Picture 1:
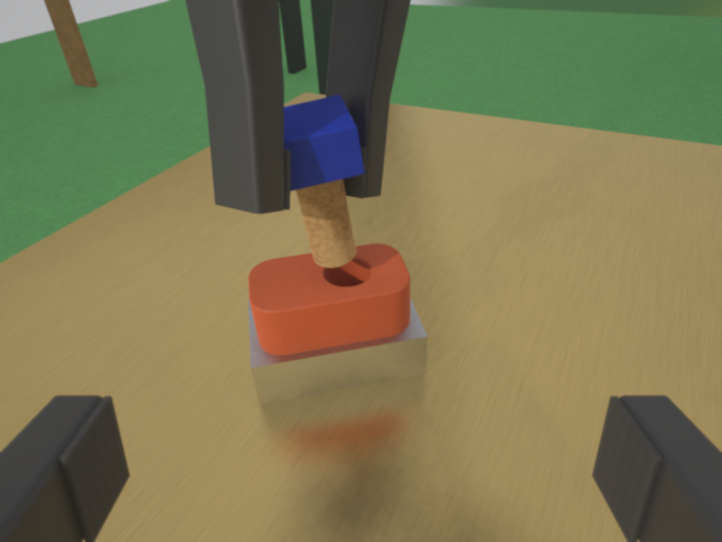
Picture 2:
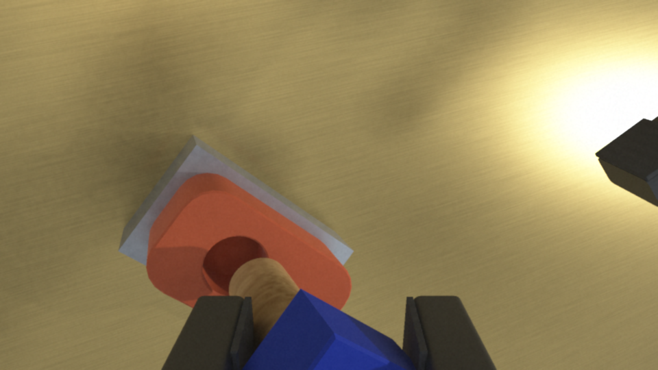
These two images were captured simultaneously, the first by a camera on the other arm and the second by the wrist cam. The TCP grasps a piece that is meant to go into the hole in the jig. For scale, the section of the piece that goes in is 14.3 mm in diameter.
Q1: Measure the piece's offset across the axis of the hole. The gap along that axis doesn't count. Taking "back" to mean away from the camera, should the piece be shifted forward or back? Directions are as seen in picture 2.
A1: forward
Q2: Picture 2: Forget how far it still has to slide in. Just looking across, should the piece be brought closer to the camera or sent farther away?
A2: closer
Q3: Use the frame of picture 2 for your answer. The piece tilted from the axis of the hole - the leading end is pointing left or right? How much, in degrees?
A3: 5° left
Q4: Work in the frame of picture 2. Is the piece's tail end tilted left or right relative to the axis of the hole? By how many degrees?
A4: 5° right
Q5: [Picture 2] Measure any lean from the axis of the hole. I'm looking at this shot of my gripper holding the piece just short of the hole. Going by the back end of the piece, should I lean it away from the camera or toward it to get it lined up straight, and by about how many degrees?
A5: Toward the camera, 4°
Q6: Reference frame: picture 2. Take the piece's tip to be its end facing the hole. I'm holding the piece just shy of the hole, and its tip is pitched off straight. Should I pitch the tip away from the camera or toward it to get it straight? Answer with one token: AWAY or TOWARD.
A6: AWAY
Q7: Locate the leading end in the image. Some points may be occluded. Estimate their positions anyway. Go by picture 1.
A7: (335, 257)
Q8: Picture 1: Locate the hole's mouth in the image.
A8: (347, 271)
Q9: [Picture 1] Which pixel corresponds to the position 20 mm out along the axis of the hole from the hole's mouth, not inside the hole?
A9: (343, 220)
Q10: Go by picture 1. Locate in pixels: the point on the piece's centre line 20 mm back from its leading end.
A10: (324, 205)
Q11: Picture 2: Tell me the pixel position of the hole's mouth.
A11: (235, 267)
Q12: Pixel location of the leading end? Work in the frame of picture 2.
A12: (256, 282)
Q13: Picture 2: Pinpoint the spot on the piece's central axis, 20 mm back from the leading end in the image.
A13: (283, 327)
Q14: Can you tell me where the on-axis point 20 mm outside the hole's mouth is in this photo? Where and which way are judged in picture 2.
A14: (248, 305)
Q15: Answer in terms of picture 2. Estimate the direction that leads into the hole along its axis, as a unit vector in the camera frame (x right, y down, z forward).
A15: [-0.32, -0.25, 0.91]
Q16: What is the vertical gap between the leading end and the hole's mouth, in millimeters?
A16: 7
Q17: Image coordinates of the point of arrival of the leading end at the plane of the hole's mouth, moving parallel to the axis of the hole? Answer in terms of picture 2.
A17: (251, 269)
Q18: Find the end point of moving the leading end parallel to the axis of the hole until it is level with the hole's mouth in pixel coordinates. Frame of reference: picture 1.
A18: (337, 275)
